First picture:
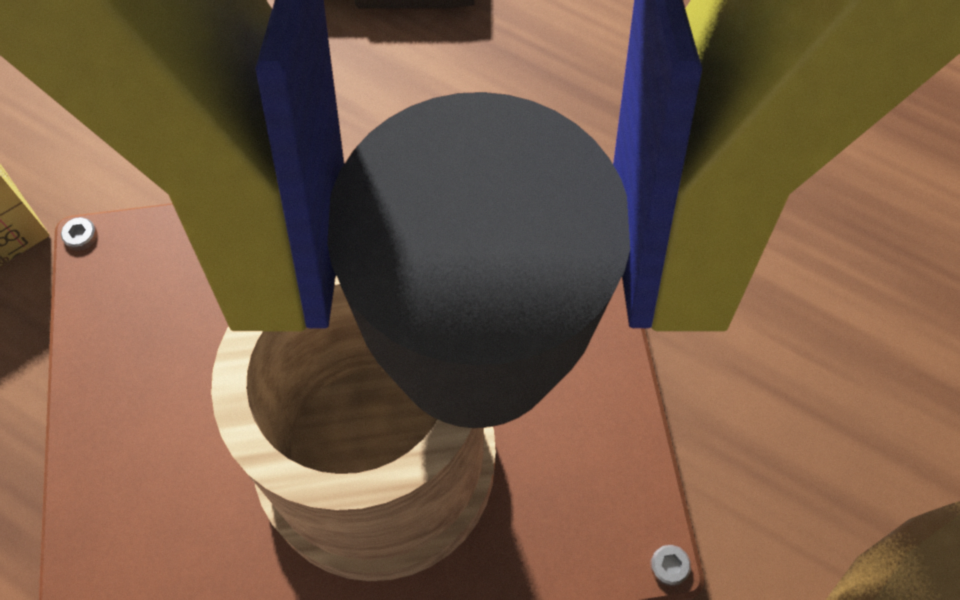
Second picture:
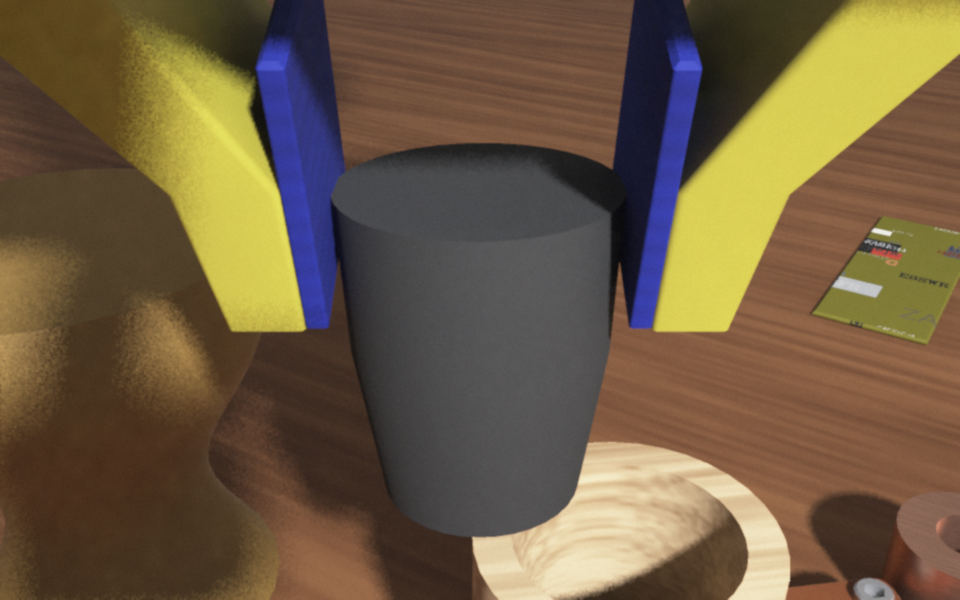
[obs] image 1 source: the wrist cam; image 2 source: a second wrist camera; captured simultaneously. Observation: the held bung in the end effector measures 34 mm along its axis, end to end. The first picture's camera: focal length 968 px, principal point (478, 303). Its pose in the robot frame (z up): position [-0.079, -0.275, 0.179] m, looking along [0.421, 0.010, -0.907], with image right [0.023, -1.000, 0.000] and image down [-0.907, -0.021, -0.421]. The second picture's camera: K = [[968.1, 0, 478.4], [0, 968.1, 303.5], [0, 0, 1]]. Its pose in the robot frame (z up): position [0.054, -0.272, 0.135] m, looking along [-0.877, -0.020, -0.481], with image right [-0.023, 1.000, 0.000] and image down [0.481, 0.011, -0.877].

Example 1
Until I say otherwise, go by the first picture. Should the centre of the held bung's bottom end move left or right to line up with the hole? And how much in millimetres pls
left, 17 mm
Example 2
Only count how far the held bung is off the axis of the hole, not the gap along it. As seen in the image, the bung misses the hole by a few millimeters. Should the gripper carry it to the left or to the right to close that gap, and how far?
To the left, 17 mm
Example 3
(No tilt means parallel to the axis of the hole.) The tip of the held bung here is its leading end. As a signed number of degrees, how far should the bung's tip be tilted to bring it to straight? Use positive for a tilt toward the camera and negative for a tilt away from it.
+3°
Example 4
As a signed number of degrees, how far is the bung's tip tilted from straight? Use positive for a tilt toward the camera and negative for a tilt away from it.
-3°
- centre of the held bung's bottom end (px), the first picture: (476, 344)
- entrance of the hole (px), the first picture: (348, 374)
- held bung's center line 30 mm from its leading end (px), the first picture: (478, 240)
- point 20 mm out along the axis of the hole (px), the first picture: (327, 313)
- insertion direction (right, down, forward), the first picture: [0.00, 0.42, 0.91]
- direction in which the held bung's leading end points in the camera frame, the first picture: [-0.01, 0.38, 0.92]
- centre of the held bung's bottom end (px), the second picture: (481, 474)
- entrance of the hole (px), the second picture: (628, 536)
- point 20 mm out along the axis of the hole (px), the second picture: (642, 395)
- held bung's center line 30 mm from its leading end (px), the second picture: (479, 226)
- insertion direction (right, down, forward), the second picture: [0.00, 0.88, 0.48]
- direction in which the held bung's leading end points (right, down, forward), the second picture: [0.01, 0.90, 0.44]
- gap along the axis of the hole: 10 mm
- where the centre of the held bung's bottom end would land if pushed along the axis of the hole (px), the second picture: (481, 538)
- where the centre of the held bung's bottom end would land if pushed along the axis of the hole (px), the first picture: (476, 371)
